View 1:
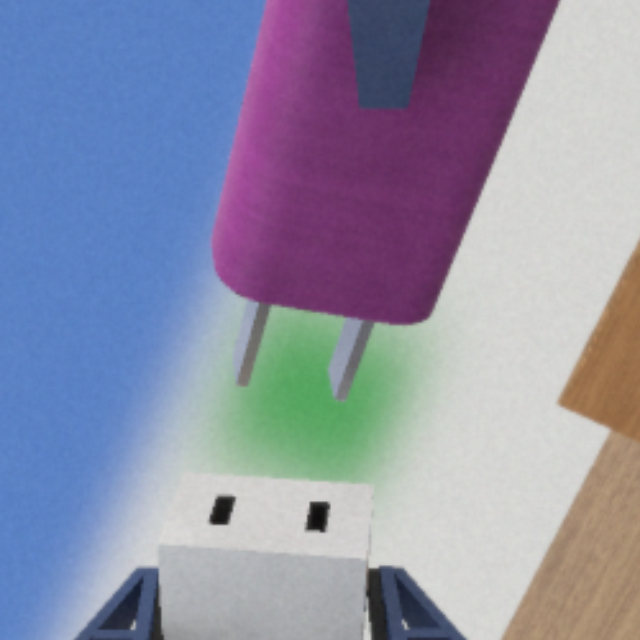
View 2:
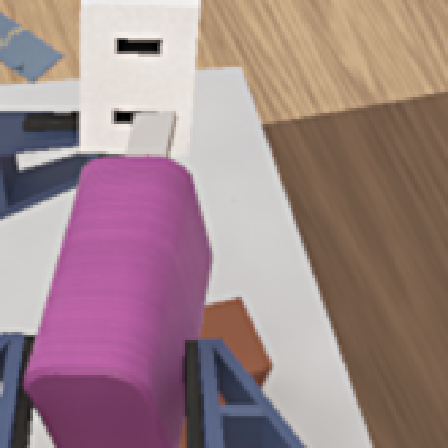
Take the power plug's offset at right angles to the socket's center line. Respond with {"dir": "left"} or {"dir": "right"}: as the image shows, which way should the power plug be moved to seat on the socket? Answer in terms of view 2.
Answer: {"dir": "left"}
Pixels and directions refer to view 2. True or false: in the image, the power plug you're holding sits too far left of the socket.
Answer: False
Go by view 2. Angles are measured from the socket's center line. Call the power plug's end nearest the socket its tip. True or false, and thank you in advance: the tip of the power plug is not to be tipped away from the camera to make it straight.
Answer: False
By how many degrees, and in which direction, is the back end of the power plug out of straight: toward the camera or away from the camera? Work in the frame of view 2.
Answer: 15°, away from the camera
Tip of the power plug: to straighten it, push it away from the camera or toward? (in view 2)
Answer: Away
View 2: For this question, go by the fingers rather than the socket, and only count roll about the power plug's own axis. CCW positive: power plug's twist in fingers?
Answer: +15°
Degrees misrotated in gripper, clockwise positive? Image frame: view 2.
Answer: -15°
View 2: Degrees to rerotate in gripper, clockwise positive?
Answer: +15°
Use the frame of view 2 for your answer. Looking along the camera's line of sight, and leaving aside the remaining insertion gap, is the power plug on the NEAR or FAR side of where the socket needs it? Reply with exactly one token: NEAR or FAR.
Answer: FAR
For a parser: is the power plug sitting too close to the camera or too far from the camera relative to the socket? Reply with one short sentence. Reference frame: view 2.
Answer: It is too far from the camera.
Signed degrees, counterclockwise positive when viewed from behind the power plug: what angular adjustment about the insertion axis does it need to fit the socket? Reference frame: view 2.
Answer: -14
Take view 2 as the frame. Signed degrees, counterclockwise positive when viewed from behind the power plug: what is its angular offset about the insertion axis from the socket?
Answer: +14
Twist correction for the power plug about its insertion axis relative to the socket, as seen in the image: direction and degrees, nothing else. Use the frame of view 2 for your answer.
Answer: clockwise 14°
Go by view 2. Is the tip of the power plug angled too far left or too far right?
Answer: Too far right
